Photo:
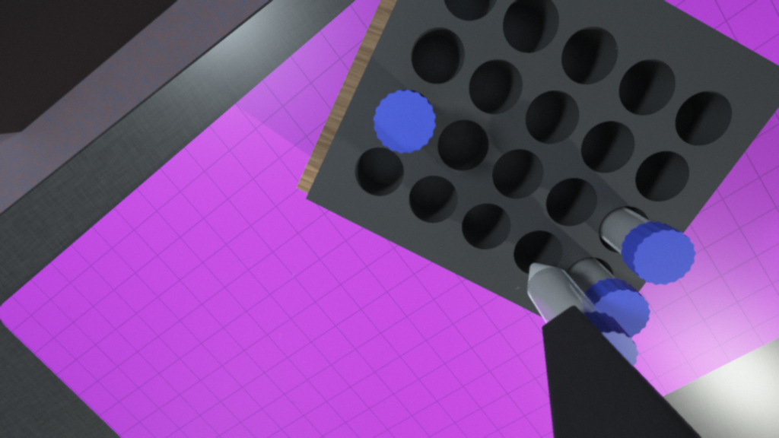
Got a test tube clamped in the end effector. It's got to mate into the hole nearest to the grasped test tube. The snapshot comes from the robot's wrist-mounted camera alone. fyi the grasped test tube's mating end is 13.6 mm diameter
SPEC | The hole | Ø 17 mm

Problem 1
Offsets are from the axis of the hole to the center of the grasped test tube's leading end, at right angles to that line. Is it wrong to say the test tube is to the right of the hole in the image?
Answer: Yes
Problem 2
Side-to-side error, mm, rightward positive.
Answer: -2.5 mm
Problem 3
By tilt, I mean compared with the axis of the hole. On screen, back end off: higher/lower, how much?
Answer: Lower, 6°
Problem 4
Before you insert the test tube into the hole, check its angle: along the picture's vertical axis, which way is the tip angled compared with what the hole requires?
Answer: Up
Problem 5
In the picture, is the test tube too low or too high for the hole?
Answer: It's too low in the picture.
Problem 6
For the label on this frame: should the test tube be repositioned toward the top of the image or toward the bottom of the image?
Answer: Top
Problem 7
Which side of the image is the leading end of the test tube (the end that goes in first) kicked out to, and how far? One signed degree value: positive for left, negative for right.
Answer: 7°
